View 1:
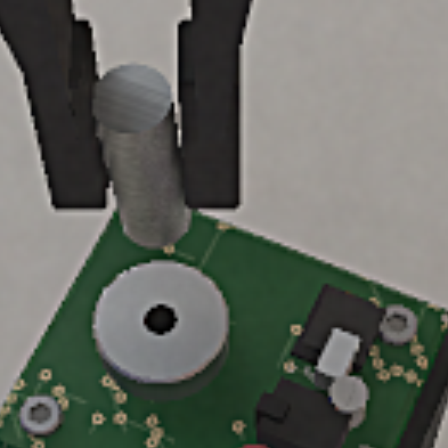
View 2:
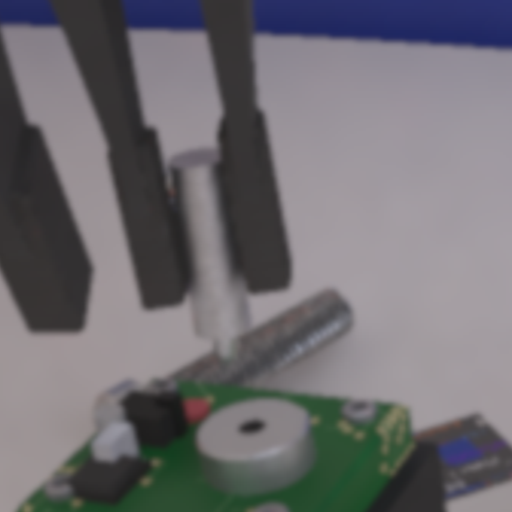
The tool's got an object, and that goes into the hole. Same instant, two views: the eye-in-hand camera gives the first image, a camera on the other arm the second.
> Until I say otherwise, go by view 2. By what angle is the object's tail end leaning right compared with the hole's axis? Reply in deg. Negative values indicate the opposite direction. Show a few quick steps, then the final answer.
Tip at (228, 361)
20 mm back along its center line: (207, 222)
If it were straight, that would be at (202, 224)
The difference has a component of 4.7 px right
At about 7.73 px/mm, that's 4.7 / 7.73 = 0.6 mm
Its tail end leans asin(0.6 / 20) = 2° that way, so its tip points left
Answer: 2
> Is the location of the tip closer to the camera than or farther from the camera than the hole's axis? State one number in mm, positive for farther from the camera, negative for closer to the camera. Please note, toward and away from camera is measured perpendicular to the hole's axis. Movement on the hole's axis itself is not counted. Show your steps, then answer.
View 2: tip at (228, 361), hole at (252, 426)
View 1: tip at (160, 237), hole at (160, 319)
Let g be the gap along the axis, d the offset away from view 2's camera, and s the offset to the right in view 2
s ≈ -1.4 mm
In view 2 it looks 9.3 mm out along the axis: 0.87 g + 0.49 d = 9.3
In view 1 it looks 9.2 mm out along the axis: 0.43 g - 0.9 d + 0.01 s = 9.2
Solving: g = 13.0 mm, d = -4.0 mm
Answer: -4.0
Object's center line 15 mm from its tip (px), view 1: (146, 171)
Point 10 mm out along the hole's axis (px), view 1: (154, 282)
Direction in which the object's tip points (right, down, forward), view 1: [0.04, 0.42, 0.91]
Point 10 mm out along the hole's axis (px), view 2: (240, 364)
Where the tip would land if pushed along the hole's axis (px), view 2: (244, 443)
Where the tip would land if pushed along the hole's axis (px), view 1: (167, 287)
